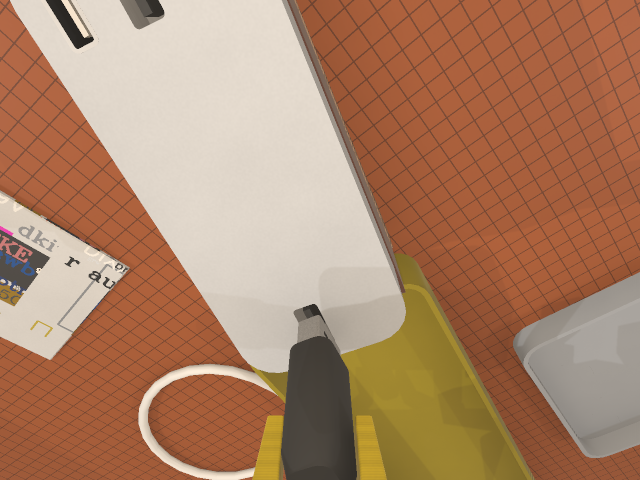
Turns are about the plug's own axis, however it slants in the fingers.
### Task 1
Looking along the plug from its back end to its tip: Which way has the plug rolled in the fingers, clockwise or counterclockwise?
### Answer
counterclockwise
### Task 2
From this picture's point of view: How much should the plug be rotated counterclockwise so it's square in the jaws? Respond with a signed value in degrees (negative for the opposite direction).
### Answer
-25.0
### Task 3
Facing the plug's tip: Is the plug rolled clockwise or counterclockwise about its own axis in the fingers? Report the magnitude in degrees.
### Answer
clockwise, 25.0°
